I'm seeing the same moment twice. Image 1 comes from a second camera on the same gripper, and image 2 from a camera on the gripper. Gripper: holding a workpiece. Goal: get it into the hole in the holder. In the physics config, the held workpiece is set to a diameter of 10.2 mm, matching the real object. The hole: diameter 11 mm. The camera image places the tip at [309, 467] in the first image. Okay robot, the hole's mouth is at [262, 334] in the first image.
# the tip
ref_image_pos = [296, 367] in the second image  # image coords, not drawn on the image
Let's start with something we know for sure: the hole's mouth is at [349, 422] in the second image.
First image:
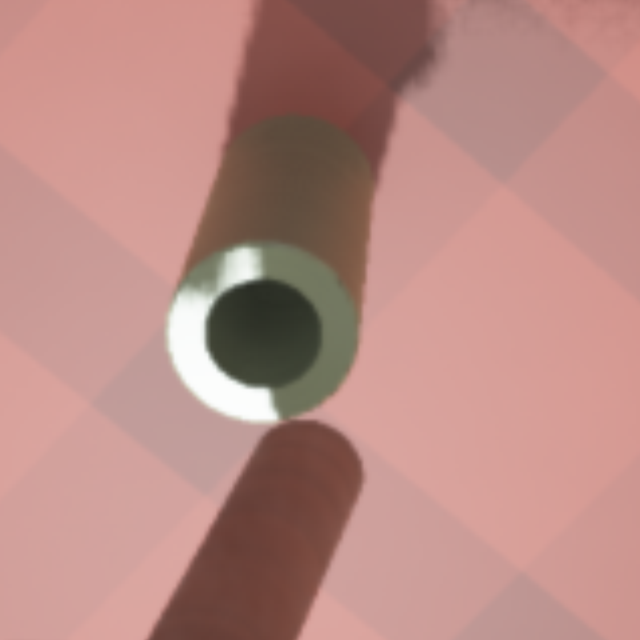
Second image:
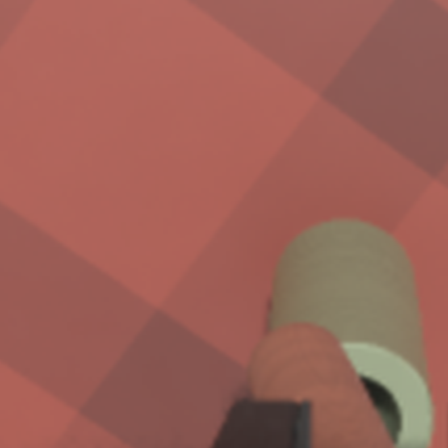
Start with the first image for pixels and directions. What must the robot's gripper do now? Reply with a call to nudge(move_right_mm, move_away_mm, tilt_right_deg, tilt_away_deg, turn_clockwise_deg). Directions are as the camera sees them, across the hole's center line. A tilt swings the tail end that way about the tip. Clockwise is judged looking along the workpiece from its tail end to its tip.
nudge(-6.3, -8.7, 9, -2, 0)
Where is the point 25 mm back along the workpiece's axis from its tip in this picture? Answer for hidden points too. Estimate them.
[236, 615]
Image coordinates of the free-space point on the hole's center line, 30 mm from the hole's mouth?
[229, 485]
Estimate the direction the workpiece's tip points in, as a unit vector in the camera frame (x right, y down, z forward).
[0.15, -0.23, 0.96]
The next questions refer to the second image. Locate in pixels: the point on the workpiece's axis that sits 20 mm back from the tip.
[330, 443]
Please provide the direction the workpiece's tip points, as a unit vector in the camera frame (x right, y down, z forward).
[-0.20, -0.30, 0.93]
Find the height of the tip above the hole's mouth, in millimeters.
7.2 mm
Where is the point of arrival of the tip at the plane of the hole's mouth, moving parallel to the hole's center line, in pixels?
[297, 341]
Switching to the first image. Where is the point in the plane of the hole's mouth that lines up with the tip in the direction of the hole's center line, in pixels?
[314, 431]
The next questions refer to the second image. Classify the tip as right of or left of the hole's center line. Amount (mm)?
left, 5.4 mm
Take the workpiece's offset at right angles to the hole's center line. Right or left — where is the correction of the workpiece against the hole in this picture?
Right
